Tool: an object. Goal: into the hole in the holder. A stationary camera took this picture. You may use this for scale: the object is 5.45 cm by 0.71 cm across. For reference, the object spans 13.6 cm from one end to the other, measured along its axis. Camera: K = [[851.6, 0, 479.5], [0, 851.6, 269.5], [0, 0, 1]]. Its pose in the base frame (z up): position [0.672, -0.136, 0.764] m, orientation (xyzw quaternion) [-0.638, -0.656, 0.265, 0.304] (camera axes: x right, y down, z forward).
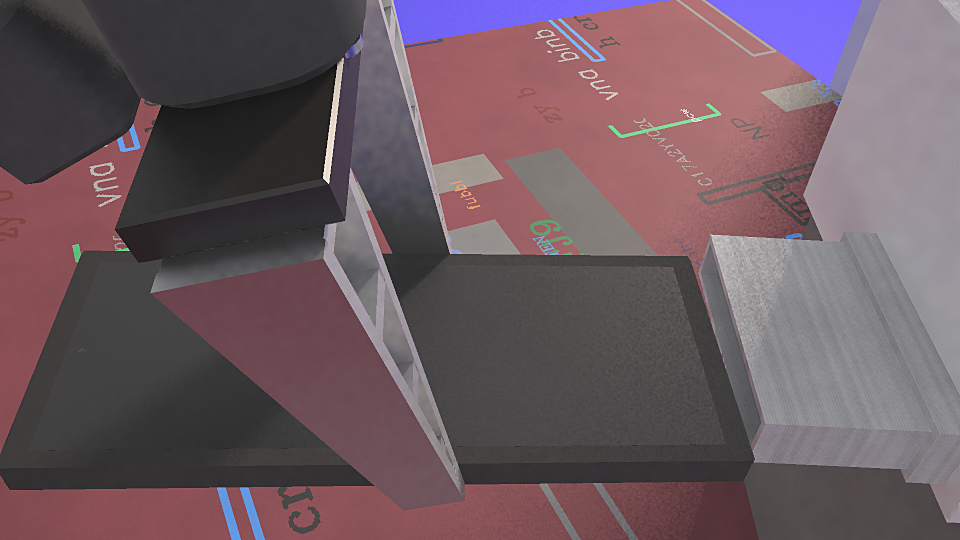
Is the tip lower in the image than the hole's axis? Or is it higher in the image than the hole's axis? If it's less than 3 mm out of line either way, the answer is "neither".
Lower
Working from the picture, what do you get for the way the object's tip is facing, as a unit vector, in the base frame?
[-0.05, 1.00, 0.00]
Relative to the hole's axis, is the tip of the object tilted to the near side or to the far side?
Far side
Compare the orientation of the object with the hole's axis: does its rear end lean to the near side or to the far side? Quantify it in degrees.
Near side, 2°
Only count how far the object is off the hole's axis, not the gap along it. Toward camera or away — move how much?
24.0 mm away from the camera.
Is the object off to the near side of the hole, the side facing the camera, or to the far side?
near
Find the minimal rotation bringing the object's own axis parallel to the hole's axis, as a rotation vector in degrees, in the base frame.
[0, 0, -4]
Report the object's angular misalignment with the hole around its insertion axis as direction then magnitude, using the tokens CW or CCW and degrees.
CW 2
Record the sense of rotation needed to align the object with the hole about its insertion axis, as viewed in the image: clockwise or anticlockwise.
anticlockwise
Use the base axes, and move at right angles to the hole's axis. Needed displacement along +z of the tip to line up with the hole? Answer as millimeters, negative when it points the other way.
-14.4
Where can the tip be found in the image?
(716, 358)
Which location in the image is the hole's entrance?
(727, 338)
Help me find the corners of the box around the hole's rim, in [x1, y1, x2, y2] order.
[700, 243, 761, 451]
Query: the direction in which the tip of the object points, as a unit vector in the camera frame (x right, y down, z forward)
[1.00, 0.01, 0.08]
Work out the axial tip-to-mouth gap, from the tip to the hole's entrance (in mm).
10.2 mm
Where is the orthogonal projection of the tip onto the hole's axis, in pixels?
(685, 336)
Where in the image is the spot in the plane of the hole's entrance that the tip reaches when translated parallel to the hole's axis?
(763, 360)
